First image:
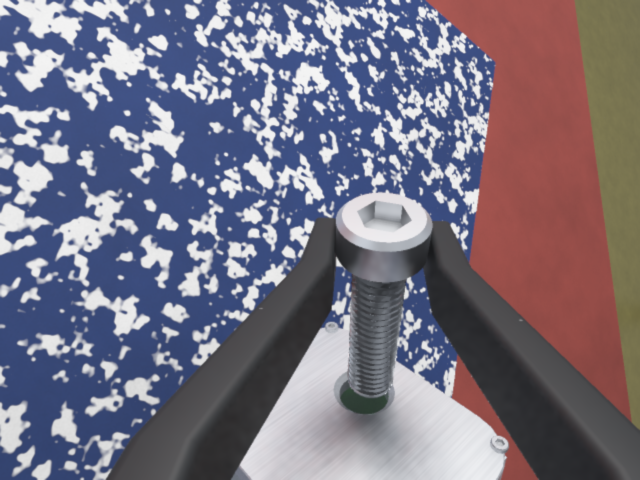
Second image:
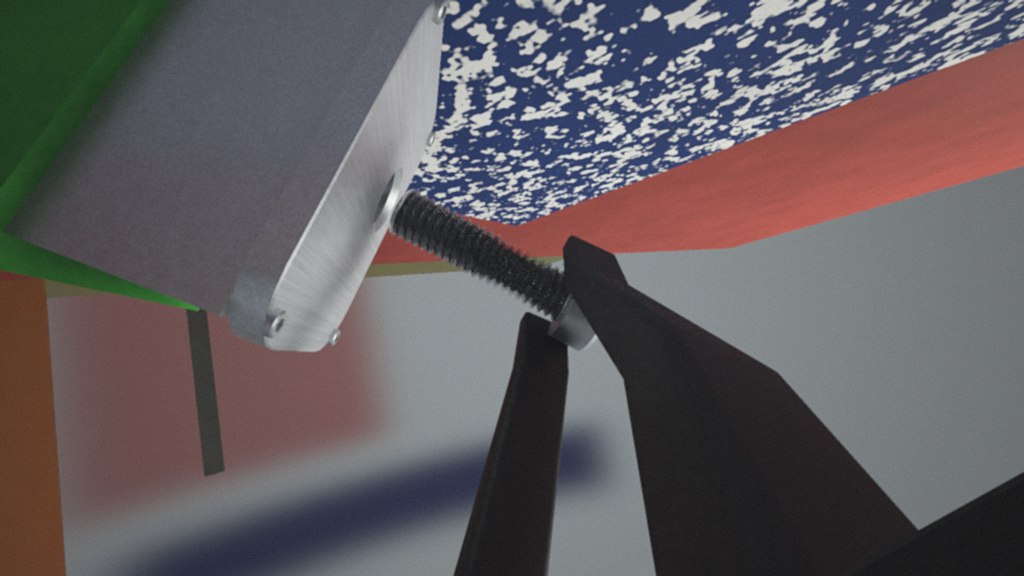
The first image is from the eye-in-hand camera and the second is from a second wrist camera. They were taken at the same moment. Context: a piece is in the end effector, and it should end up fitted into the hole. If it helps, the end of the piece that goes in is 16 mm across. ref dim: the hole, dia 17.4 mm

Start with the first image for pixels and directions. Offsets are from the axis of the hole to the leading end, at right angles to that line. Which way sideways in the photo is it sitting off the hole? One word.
right

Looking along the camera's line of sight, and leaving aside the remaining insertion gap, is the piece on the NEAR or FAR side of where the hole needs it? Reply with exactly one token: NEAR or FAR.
FAR

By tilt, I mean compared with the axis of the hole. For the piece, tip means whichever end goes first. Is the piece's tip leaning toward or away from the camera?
It's leaning away from the camera.

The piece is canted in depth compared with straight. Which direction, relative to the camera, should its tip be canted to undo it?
Toward the camera

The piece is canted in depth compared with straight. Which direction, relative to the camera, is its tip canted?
Away from the camera
